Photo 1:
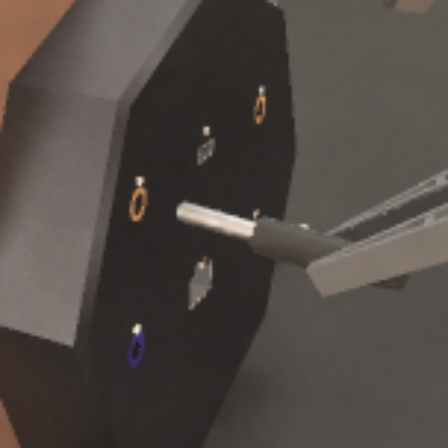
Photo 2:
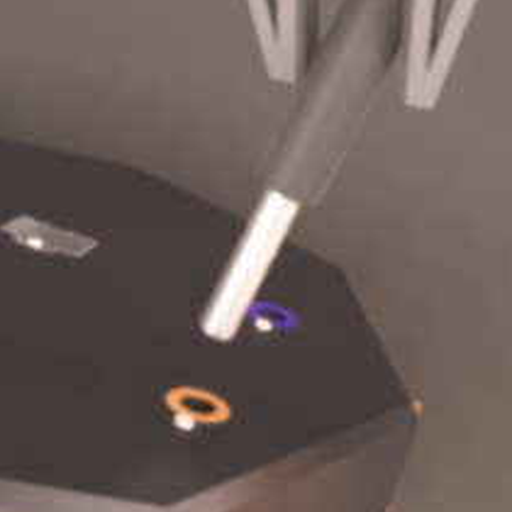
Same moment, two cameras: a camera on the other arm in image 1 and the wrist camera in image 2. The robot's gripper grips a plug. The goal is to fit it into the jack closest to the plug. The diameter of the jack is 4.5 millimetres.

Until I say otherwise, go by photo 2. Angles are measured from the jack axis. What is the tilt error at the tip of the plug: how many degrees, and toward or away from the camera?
2° away from the camera
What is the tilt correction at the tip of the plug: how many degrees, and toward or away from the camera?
2° toward the camera
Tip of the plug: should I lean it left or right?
Right.
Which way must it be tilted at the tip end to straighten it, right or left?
right
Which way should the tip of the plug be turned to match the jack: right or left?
Right
